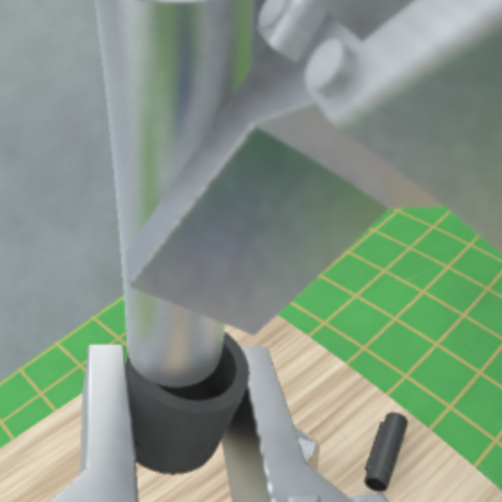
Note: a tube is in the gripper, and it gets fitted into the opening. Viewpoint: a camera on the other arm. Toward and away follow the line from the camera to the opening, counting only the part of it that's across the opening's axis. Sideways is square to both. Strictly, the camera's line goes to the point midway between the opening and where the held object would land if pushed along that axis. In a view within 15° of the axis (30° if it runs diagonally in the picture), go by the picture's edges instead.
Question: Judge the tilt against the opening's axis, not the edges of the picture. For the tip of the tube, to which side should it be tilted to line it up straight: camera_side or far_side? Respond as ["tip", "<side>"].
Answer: ["tip", "camera_side"]
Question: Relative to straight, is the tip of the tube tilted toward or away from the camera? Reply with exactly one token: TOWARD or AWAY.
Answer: AWAY
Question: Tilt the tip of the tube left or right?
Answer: Left
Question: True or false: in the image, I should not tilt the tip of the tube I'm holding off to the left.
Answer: False
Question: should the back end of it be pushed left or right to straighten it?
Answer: right
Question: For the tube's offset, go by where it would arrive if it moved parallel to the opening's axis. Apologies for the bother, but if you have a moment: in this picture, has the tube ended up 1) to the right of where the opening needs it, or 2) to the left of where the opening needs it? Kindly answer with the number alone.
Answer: 2
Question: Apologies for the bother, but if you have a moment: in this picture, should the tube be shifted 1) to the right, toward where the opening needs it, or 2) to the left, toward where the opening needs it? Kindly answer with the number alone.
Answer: 1
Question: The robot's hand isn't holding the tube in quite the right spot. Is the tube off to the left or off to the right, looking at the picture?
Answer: It's off to the left.
